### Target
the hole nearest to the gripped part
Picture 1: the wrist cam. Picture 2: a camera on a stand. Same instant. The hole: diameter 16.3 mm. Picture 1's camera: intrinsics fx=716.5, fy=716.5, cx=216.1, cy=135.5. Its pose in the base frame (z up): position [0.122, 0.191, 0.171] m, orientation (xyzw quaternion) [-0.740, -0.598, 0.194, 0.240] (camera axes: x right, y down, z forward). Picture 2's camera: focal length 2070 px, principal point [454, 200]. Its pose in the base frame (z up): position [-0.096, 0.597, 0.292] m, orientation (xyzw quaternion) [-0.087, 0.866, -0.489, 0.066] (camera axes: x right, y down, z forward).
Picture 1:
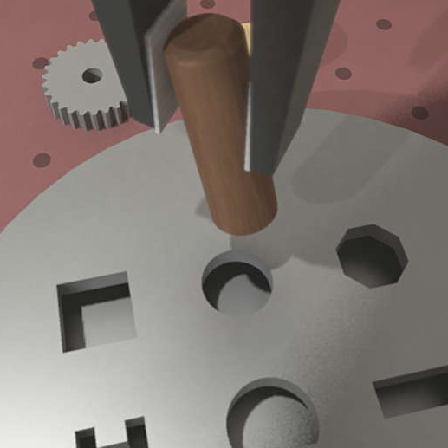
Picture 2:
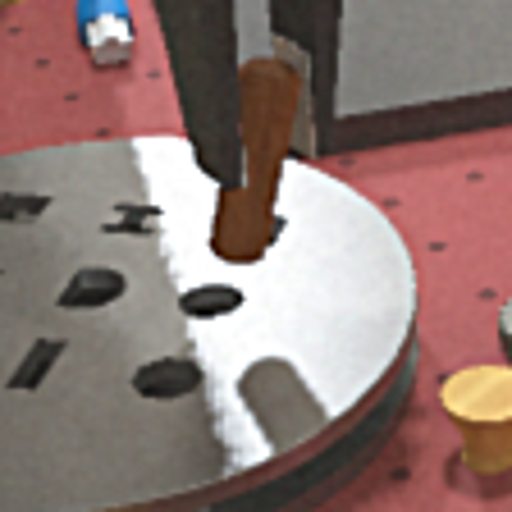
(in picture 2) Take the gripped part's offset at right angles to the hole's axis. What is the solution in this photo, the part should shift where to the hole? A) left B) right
A
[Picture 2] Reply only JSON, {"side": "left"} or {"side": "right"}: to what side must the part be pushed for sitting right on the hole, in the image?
{"side": "left"}
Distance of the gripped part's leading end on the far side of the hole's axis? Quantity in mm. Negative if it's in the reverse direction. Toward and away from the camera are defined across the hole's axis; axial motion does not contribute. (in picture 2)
-6.1
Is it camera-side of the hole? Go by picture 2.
Yes.
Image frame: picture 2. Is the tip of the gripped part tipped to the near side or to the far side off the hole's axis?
near side
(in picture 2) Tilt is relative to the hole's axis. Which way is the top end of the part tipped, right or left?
It's tipped right.
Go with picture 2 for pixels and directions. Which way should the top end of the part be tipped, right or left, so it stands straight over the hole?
It should be tipped left.
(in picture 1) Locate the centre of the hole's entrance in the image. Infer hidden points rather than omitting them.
[237, 282]
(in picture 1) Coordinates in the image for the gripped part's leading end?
[245, 214]
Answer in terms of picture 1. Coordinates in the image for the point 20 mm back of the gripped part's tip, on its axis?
[229, 149]
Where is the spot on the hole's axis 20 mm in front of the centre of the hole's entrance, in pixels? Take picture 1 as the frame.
[239, 240]
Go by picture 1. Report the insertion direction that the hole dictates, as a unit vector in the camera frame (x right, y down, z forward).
[0.00, 0.59, 0.81]
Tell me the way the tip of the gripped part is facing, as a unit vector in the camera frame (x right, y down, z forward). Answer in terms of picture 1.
[0.18, 0.72, 0.67]
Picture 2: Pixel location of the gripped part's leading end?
[235, 256]
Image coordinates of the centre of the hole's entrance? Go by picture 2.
[212, 300]
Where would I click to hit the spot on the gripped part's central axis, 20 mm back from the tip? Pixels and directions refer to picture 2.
[250, 179]
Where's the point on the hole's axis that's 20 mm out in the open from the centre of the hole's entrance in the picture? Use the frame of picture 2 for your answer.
[204, 228]
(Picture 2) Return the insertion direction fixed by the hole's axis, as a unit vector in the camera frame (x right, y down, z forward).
[0.03, 0.86, 0.51]
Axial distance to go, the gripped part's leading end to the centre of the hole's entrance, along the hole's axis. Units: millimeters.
15.5 mm
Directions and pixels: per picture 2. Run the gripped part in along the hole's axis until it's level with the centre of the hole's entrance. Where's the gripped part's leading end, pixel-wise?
[240, 311]
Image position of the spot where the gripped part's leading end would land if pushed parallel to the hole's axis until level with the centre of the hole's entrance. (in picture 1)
[243, 247]
